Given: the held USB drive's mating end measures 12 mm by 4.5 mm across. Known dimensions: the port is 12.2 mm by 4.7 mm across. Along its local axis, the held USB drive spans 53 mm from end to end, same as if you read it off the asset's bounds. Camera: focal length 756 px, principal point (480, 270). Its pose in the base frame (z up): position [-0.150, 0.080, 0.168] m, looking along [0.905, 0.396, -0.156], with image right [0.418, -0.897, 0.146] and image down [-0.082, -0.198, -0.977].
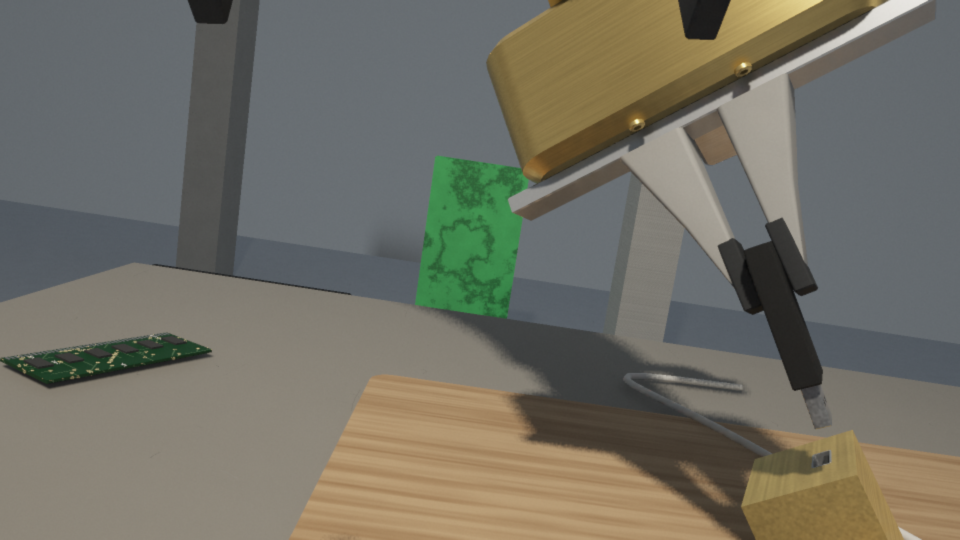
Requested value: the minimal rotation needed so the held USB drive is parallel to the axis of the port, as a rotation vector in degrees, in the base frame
[-5, -1, 1]
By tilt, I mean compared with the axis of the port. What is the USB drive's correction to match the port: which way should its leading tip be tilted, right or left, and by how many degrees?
Right, 4.8 degrees
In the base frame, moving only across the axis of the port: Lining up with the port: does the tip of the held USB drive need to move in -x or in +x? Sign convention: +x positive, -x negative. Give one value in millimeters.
15.6
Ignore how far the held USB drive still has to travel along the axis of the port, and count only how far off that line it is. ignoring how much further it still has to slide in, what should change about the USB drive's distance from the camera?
make it farther
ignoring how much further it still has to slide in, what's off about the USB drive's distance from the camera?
it's too close
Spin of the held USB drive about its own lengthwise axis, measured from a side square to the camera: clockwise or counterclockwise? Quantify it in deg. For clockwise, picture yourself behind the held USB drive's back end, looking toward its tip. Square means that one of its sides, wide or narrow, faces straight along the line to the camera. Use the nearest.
clockwise, 5.3°
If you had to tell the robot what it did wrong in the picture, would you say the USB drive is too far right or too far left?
I'd say it's too far right.
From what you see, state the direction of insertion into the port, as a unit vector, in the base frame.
[0.00, -0.57, -0.82]
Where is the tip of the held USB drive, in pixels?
(823, 422)
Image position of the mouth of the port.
(821, 458)
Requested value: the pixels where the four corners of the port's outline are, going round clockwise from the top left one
(814, 455), (829, 450), (829, 463), (813, 467)
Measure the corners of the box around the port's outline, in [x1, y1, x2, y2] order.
[813, 450, 829, 467]
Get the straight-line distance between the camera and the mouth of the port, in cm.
25.6 cm
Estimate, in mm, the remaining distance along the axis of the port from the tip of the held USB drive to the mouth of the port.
13.9 mm
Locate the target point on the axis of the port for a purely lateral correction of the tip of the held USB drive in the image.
(801, 415)
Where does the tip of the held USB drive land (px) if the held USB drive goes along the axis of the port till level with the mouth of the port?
(845, 469)
